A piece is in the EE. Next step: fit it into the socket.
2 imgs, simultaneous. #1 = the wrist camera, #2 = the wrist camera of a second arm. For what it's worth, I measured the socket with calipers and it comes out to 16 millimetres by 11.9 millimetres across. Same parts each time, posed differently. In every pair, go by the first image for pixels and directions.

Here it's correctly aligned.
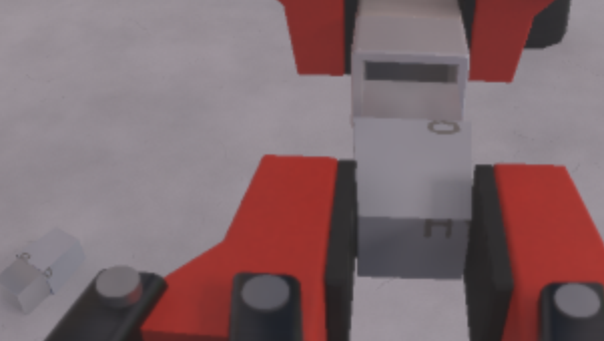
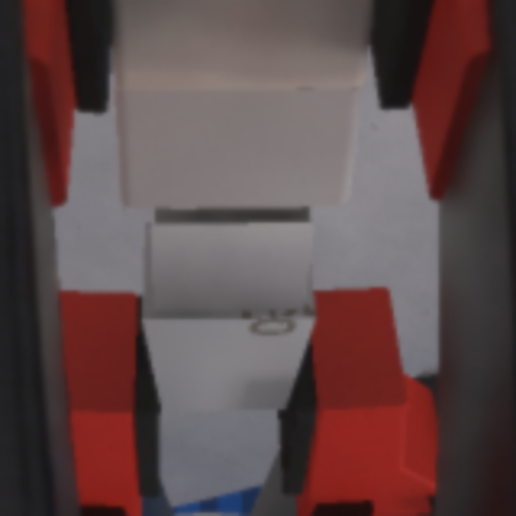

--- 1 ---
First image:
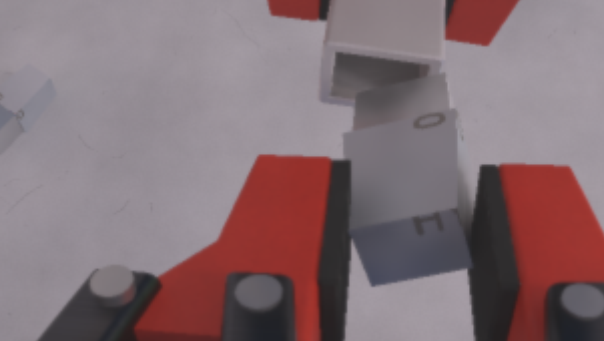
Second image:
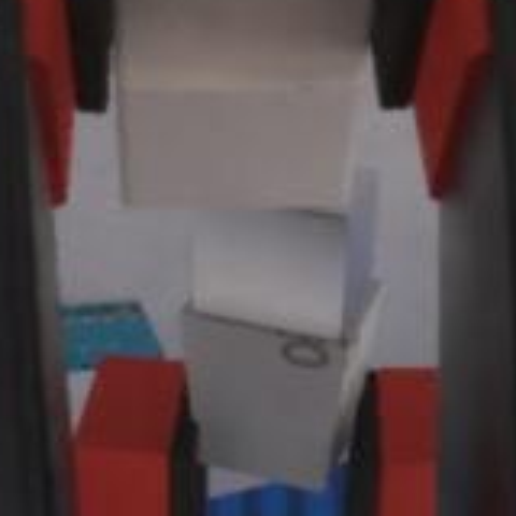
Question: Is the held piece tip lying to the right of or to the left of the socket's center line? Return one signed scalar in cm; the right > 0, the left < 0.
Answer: +0.6
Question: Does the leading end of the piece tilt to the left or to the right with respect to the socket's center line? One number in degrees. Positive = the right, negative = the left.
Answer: -2
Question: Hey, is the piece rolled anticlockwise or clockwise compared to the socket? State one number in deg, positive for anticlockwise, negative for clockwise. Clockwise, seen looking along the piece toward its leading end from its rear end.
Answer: +24
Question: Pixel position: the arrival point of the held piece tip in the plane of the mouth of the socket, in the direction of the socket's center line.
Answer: (410, 87)

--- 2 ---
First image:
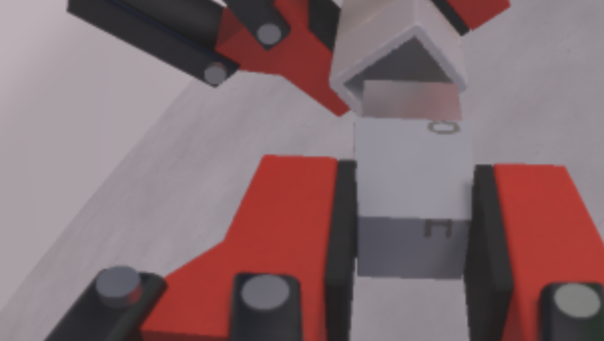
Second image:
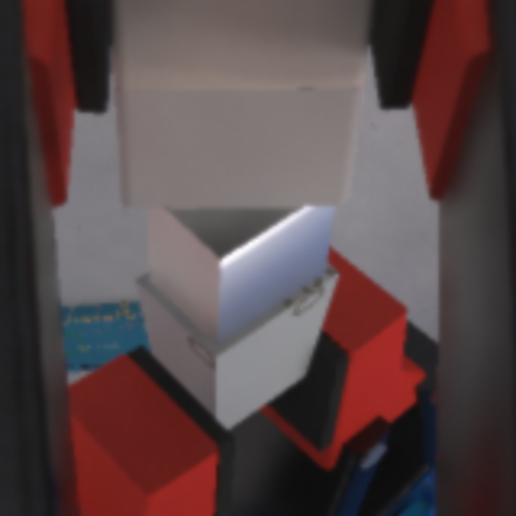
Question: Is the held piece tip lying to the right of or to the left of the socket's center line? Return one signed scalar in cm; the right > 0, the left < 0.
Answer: +0.2
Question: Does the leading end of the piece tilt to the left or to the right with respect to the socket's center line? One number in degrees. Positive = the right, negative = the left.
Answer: 0
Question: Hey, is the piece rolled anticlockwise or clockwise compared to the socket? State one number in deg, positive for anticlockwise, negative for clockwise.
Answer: -39
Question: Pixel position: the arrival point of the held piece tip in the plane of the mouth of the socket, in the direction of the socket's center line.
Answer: (408, 85)

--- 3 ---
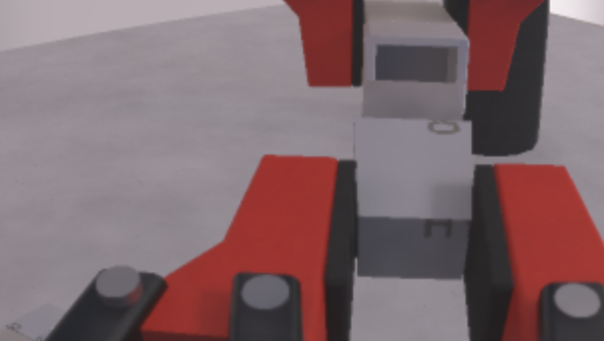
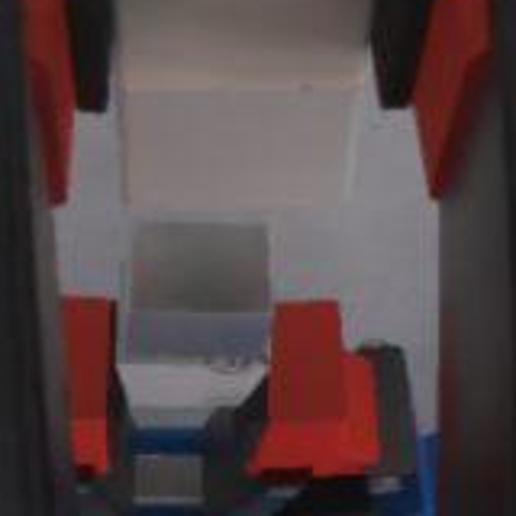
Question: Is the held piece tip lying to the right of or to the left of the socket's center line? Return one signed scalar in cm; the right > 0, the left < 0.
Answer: -0.3
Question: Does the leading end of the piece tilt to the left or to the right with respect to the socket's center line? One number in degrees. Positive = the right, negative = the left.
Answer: +7
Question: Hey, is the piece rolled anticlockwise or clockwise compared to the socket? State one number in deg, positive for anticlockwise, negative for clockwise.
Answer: 0
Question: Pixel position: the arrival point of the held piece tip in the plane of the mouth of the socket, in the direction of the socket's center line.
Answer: (401, 79)
